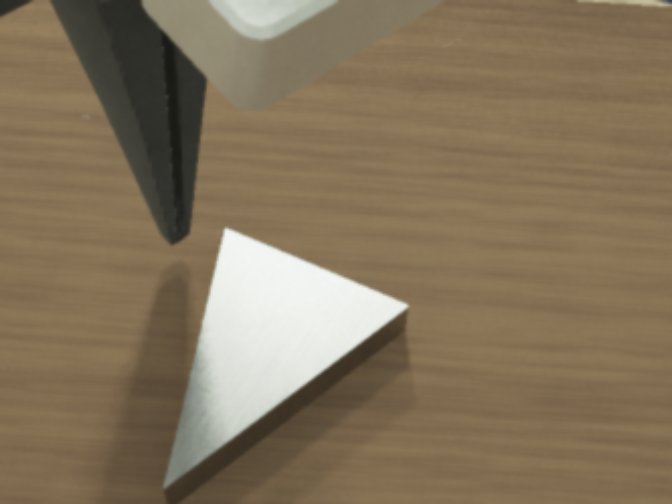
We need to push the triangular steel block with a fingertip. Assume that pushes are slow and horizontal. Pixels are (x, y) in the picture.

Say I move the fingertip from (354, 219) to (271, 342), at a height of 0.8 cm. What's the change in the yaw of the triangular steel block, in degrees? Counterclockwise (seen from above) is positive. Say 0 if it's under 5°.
0
